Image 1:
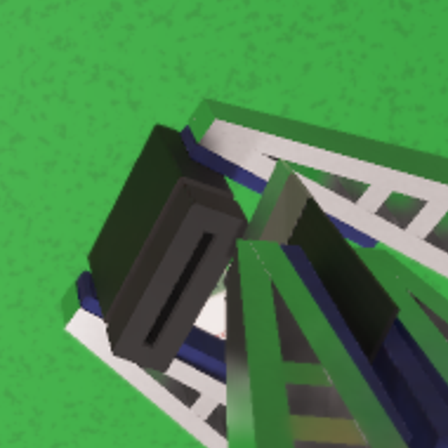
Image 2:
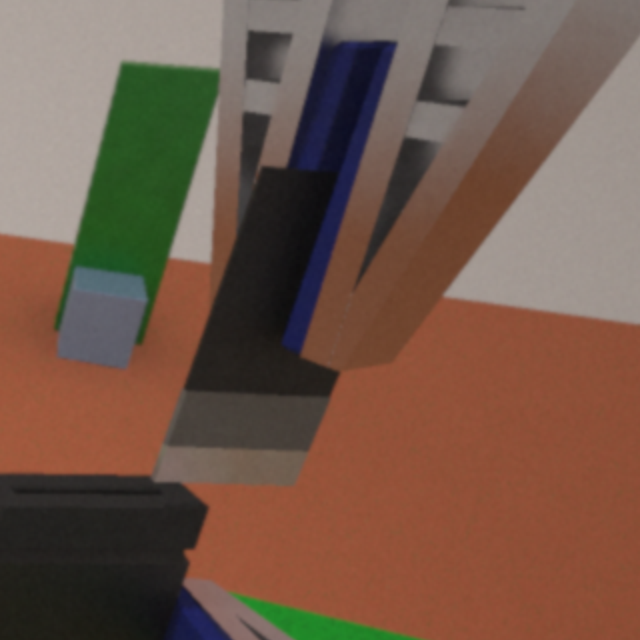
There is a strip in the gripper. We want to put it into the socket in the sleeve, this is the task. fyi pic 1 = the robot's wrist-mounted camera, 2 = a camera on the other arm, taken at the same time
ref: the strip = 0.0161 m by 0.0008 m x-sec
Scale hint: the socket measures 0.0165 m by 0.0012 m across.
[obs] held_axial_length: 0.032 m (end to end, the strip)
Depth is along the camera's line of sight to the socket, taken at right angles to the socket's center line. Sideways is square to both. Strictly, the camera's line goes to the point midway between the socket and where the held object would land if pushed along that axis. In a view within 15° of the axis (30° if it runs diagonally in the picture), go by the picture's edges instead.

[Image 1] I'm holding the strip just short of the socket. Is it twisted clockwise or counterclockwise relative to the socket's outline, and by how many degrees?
Counterclockwise, 4 degrees.

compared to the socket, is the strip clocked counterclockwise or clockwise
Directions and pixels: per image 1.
counterclockwise

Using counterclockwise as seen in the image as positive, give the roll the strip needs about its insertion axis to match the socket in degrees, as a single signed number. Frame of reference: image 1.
-4

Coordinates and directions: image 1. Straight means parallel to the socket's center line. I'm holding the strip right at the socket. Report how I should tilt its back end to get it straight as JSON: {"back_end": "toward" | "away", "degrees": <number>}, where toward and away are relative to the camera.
{"back_end": "away", "degrees": 3}

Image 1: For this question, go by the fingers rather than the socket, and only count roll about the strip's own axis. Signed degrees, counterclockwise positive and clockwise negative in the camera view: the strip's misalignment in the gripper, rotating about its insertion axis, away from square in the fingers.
-13°

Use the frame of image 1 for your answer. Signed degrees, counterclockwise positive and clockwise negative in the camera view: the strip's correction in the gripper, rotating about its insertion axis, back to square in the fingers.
13°

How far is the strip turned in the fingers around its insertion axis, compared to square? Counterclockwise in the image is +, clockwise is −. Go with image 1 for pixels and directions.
-13°

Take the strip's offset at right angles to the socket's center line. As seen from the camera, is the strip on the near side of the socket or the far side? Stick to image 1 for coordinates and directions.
near

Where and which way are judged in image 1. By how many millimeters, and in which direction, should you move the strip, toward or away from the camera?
7 mm away from the camera

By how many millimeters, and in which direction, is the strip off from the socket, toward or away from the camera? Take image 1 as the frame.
7 mm toward the camera

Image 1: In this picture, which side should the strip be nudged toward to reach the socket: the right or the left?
It should be nudged toward the left.

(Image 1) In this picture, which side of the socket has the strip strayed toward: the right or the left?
It has strayed toward the right.

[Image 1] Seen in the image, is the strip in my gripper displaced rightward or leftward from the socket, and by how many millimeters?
Rightward, 11 mm
